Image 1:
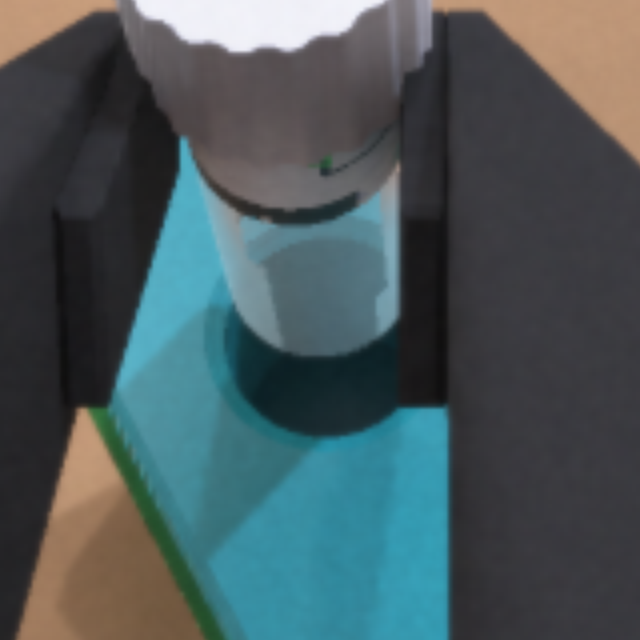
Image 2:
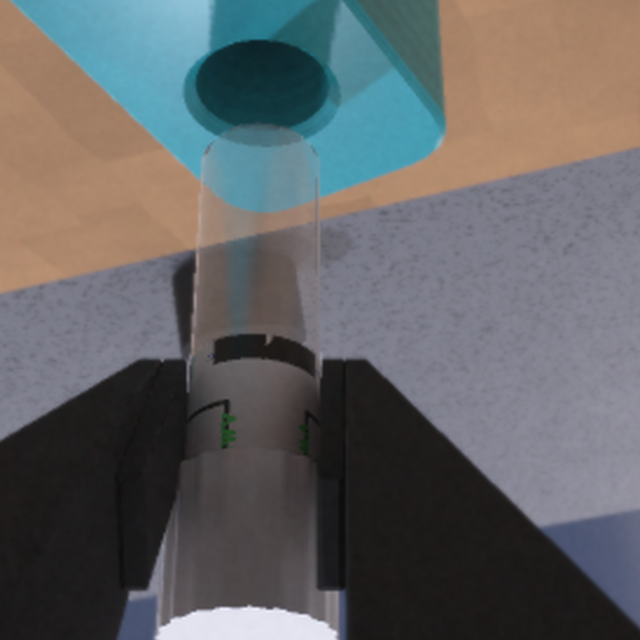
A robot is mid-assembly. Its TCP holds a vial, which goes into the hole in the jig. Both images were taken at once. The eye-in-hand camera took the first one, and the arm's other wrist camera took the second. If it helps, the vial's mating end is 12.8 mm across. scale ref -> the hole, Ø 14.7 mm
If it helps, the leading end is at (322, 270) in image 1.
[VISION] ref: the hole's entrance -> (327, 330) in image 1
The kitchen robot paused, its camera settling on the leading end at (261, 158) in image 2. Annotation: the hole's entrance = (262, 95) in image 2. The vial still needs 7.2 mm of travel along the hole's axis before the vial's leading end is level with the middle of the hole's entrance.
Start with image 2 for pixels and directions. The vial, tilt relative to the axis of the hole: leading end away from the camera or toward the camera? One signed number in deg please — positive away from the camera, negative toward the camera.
0
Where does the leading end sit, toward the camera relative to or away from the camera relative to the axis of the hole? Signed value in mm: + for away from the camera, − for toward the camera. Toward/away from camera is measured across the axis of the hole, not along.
1.9
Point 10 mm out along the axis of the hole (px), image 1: (320, 284)
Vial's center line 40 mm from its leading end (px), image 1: (281, 23)
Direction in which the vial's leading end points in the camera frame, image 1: [0.01, 0.44, 0.90]
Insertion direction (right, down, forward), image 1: [0.00, 0.45, 0.89]
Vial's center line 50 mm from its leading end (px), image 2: (248, 595)
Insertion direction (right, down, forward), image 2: [0.00, -0.84, 0.54]
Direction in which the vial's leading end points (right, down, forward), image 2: [-0.01, -0.84, 0.54]
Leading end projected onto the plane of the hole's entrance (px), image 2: (263, 107)
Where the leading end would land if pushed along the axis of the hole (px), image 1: (327, 303)
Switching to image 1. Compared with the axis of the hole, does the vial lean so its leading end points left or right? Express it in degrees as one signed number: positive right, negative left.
0
